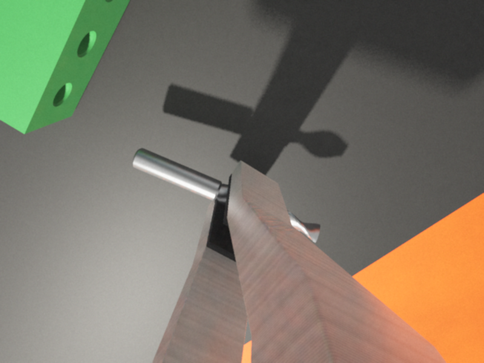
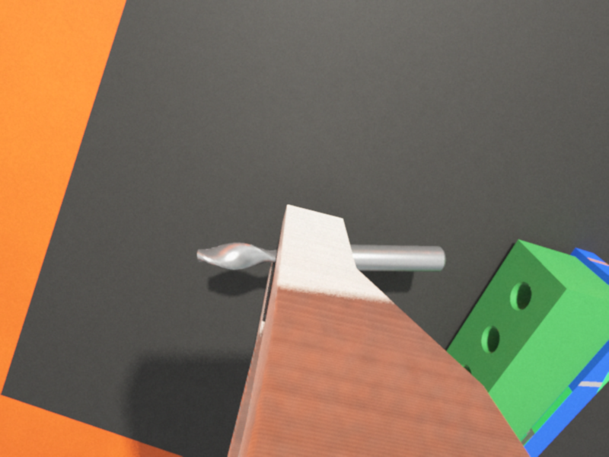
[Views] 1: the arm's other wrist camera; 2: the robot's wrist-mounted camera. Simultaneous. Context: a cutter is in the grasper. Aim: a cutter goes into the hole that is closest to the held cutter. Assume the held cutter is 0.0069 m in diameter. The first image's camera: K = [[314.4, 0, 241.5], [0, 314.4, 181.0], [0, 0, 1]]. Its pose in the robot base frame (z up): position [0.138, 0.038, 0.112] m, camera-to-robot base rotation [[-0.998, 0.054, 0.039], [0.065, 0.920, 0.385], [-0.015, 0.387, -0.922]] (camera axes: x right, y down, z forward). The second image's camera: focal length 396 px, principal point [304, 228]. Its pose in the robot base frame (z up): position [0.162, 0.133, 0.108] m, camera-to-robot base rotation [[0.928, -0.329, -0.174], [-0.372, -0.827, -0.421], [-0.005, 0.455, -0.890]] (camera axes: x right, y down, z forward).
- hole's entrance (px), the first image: [62, 94]
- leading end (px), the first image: [136, 156]
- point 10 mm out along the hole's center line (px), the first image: [93, 114]
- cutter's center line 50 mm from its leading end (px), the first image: [279, 217]
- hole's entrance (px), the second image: [520, 296]
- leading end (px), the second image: [440, 258]
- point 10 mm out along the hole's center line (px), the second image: [489, 287]
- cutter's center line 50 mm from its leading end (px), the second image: [254, 256]
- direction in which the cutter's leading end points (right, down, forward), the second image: [0.99, 0.02, 0.11]
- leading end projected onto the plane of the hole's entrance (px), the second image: [528, 284]
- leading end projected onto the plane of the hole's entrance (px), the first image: [57, 106]

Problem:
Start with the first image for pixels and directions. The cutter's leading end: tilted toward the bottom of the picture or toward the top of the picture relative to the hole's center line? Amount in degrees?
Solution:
down, 10 degrees

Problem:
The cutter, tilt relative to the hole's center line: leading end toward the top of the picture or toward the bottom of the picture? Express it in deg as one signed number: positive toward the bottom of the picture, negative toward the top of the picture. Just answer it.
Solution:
10

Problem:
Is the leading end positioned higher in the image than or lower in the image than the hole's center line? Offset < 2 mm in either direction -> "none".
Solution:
lower

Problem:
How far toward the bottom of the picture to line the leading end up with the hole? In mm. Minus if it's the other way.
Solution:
-3.8

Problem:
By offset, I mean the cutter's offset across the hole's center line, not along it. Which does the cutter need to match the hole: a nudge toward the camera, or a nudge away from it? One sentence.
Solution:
It needs a nudge toward the camera.

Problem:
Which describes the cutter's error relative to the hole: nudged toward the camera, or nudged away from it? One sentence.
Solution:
It's nudged away from the camera.

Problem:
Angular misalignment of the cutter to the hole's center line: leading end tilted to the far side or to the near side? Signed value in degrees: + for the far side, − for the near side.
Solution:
11
